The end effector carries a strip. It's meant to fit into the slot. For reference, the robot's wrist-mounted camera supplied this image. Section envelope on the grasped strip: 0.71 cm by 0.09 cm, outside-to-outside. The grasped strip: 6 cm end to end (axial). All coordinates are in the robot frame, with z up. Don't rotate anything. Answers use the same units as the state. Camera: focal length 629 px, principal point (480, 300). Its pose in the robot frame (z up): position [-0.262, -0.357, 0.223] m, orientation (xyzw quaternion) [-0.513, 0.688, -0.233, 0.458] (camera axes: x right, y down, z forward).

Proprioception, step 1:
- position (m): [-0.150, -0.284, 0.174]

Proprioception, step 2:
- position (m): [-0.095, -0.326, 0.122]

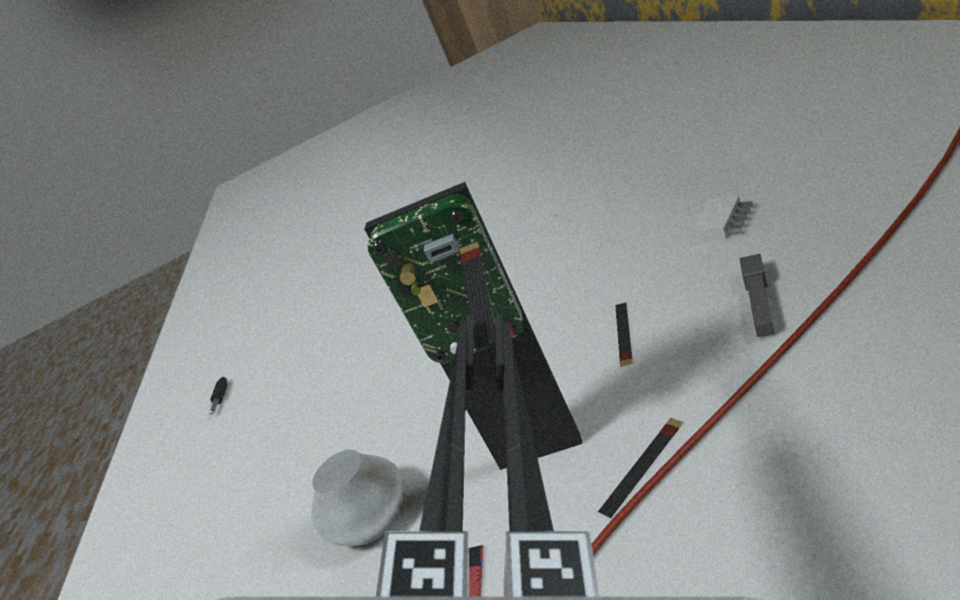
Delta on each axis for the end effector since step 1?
[0.055, -0.042, -0.052]
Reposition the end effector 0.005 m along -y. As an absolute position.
[-0.095, -0.331, 0.122]
